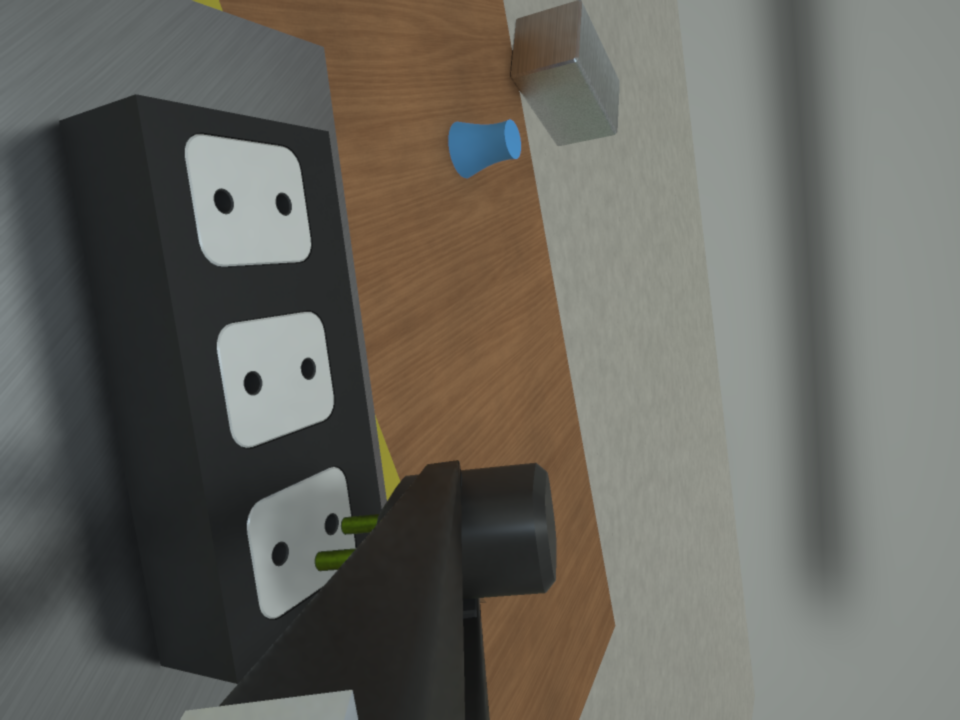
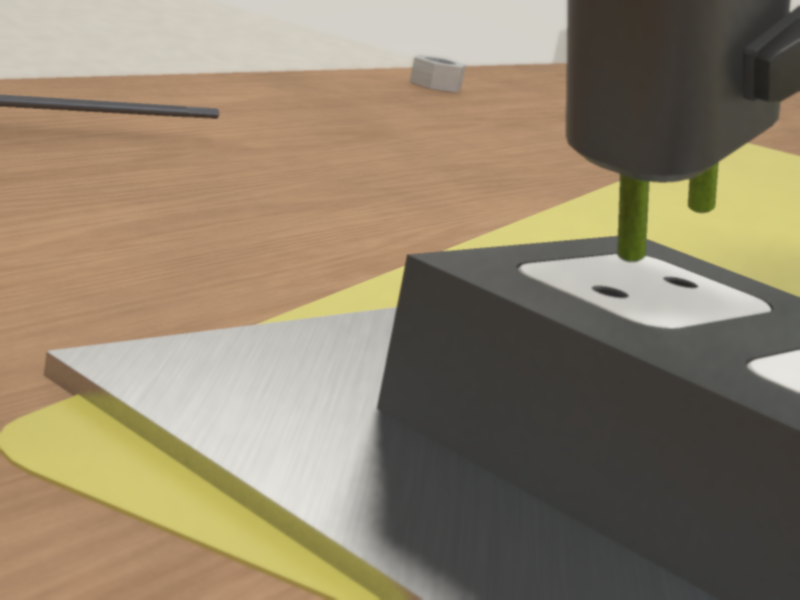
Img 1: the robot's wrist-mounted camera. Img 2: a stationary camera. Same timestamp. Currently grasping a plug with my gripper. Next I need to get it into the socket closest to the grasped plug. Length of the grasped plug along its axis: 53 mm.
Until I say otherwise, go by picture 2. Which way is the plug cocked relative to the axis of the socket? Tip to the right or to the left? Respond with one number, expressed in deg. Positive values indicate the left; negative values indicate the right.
-9
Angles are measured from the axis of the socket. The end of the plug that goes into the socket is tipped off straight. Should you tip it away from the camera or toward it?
toward
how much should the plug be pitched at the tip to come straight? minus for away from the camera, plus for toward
+18°
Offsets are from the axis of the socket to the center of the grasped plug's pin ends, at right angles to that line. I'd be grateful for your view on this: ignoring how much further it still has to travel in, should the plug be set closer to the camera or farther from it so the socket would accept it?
closer
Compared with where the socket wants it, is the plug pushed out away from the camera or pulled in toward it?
Pushed out
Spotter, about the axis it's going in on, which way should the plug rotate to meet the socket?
Clockwise
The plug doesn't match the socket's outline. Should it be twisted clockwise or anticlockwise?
clockwise
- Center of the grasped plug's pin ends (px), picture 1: (330, 542)
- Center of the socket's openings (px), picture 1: (307, 538)
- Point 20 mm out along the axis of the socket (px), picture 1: (372, 544)
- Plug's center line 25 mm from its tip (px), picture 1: (431, 533)
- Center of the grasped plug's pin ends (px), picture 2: (667, 231)
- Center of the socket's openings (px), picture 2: (646, 286)
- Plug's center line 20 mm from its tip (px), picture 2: (674, 112)
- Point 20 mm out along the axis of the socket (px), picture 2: (677, 161)
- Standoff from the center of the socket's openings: 8.9 mm
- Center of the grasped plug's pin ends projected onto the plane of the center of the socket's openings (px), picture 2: (653, 286)
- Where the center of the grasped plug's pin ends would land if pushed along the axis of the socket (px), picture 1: (302, 540)
